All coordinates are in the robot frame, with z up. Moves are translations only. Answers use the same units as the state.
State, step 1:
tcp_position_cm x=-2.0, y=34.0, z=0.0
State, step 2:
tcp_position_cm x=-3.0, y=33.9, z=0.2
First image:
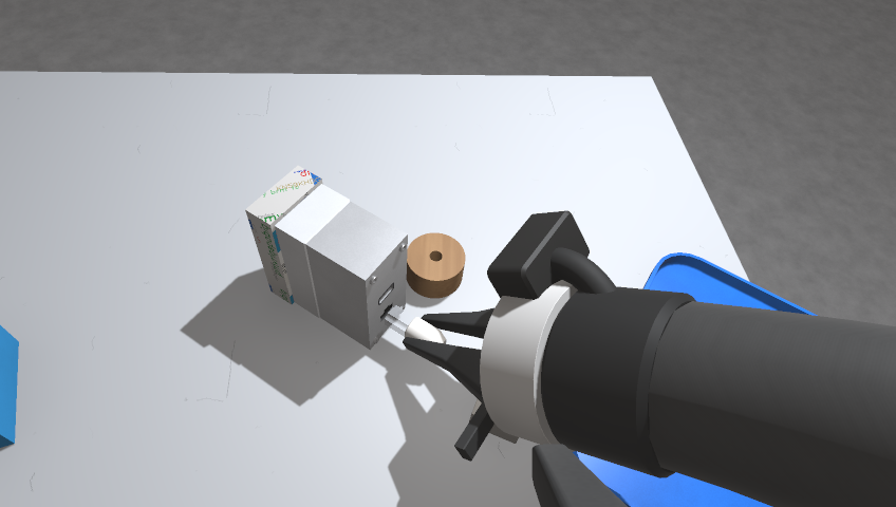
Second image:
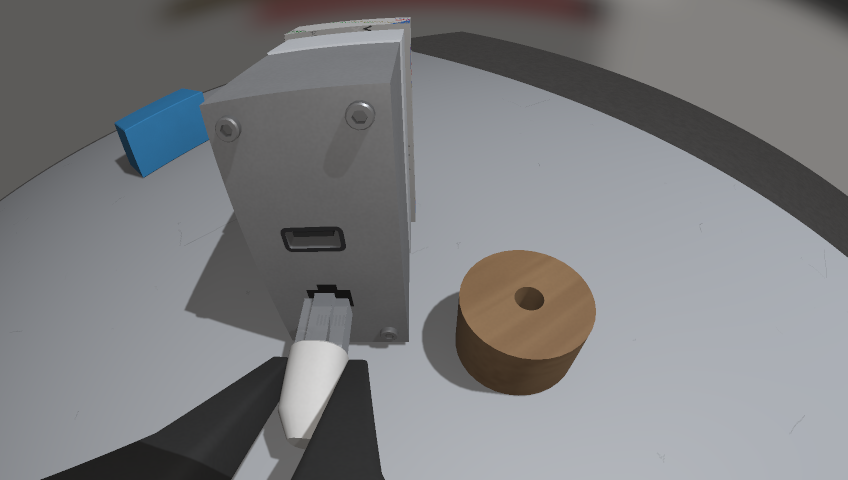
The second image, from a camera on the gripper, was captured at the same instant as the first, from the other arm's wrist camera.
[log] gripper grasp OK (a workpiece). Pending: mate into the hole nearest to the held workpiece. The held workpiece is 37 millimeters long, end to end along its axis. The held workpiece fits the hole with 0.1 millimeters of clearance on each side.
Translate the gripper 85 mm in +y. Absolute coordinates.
x=-3.0, y=42.4, z=0.2

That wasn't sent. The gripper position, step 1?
x=-2.0, y=34.0, z=0.0
